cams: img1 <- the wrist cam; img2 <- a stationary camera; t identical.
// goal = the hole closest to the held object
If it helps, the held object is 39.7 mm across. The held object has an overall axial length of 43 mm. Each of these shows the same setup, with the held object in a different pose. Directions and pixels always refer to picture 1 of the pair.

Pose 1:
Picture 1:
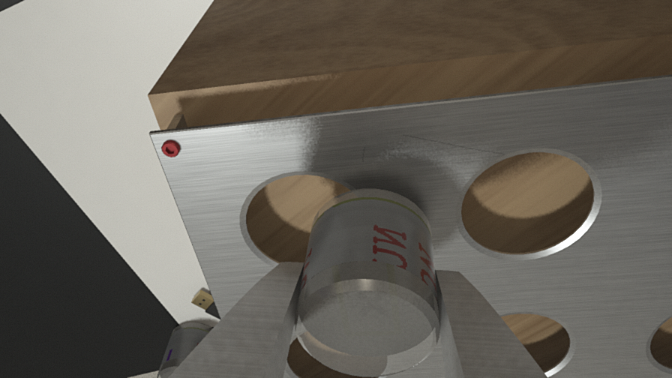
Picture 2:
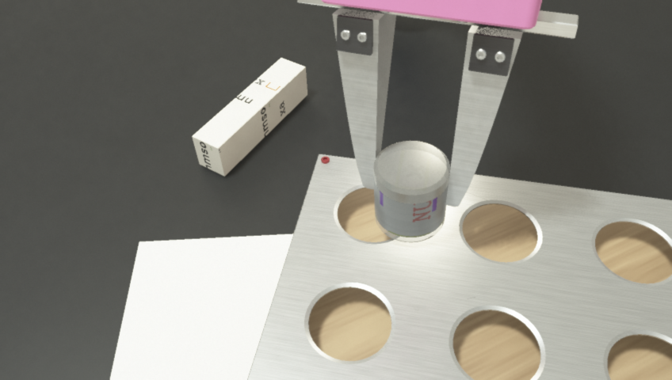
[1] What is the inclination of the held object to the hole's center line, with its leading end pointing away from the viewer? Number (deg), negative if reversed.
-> 0
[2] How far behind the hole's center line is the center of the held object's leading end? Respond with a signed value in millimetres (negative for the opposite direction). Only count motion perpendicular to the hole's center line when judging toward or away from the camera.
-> -1.6
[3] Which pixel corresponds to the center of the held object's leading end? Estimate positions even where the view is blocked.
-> (370, 233)
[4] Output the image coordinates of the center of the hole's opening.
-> (307, 227)
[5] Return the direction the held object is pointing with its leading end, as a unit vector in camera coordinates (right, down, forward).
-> [0.08, -0.59, 0.81]

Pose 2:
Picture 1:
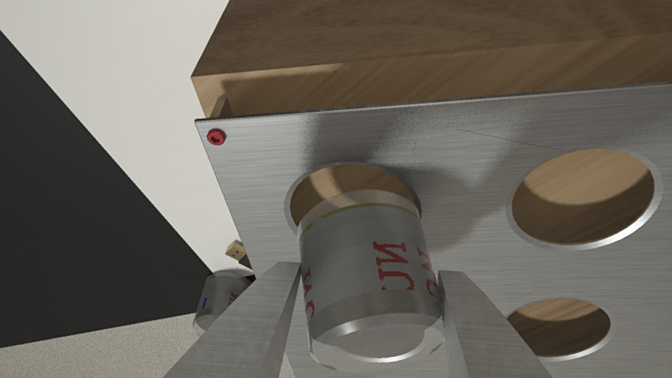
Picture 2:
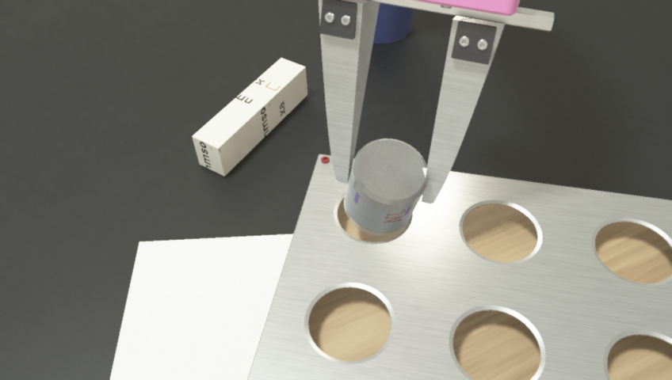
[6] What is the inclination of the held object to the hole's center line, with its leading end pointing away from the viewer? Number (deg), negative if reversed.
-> -10
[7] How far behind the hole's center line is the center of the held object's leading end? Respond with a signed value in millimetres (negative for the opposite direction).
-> -1.5
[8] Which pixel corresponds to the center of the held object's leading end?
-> (357, 222)
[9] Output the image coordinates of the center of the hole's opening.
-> (352, 214)
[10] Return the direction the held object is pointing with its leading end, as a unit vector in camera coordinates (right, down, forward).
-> [-0.13, -0.80, 0.59]

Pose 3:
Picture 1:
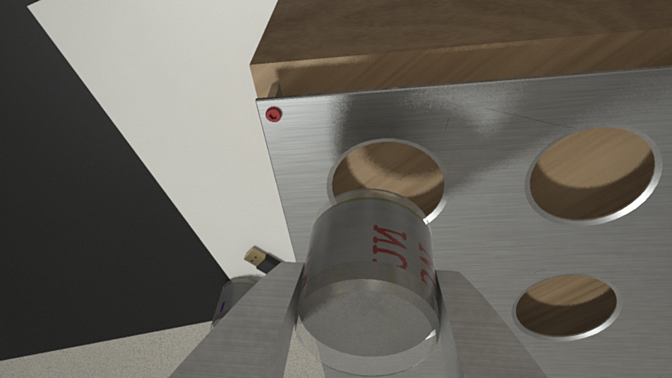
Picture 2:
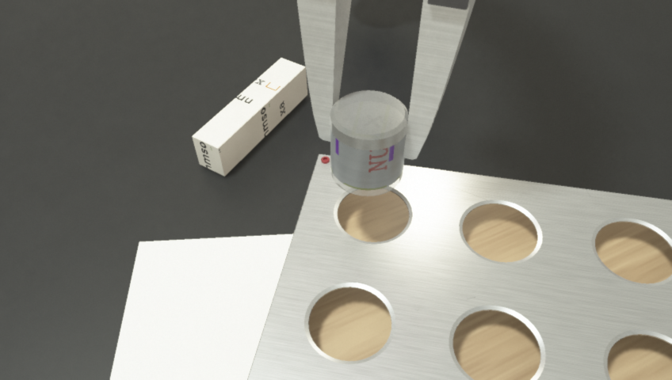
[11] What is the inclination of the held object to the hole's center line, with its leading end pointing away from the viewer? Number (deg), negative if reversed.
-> 3
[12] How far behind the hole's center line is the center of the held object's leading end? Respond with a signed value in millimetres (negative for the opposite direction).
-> -3.8
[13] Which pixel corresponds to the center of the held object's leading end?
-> (370, 233)
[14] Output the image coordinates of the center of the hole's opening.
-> (387, 189)
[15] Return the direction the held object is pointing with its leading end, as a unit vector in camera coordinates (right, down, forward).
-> [0.08, -0.59, 0.81]

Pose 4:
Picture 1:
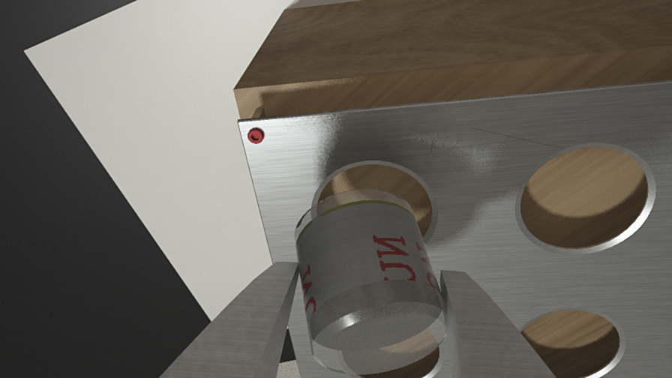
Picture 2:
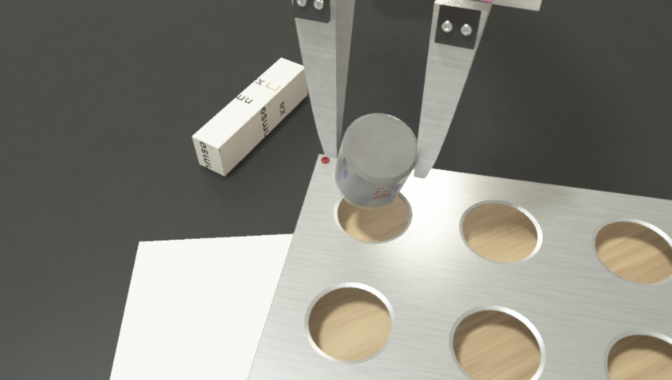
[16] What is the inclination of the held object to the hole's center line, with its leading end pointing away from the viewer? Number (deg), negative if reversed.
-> -16
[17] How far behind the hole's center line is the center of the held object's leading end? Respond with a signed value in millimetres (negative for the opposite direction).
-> -8.3
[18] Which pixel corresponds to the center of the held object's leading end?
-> (353, 225)
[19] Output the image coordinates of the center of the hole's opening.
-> (373, 216)
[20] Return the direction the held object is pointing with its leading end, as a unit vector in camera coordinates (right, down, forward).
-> [-0.17, -0.74, 0.66]

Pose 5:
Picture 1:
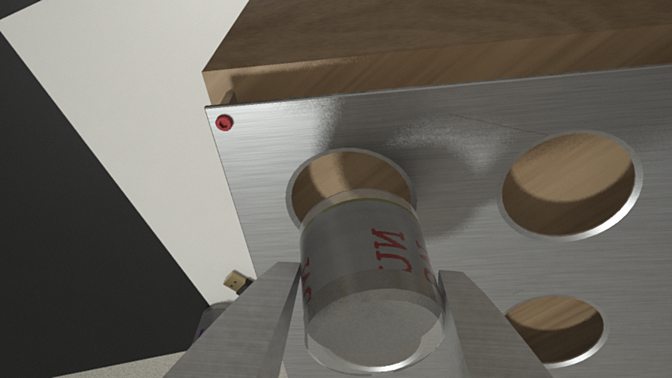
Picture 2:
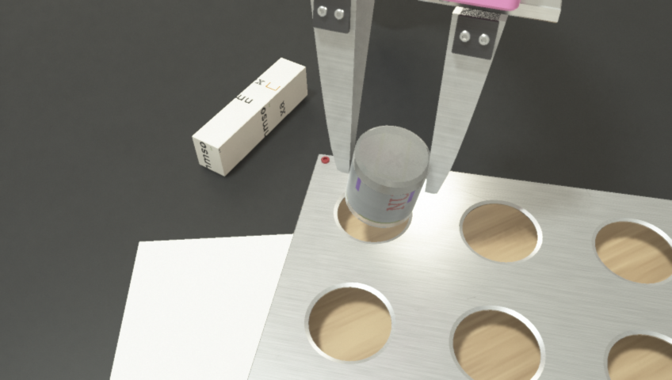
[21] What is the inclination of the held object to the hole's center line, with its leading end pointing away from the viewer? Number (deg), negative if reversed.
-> -4
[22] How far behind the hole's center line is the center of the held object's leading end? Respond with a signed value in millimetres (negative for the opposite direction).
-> 0.2
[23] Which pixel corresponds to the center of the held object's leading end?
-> (358, 229)
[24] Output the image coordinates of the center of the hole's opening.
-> (350, 203)
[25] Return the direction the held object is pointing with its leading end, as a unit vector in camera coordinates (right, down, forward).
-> [-0.09, -0.65, 0.75]

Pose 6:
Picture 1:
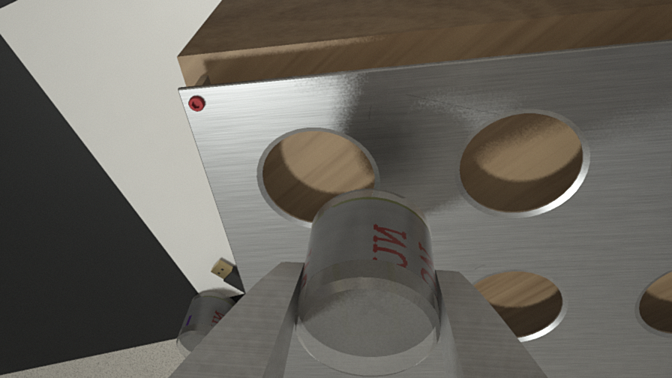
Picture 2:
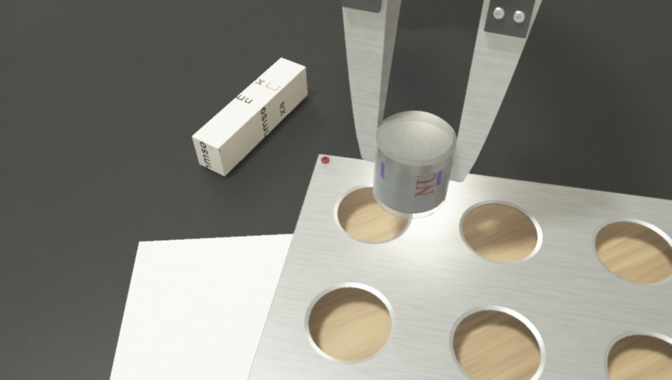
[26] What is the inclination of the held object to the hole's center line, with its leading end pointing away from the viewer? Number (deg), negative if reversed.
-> 1
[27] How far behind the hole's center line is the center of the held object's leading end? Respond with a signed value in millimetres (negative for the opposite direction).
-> 0.1
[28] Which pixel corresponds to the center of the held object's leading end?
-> (370, 233)
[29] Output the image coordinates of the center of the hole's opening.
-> (318, 181)
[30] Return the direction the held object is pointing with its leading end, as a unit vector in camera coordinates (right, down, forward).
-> [0.07, -0.57, 0.81]
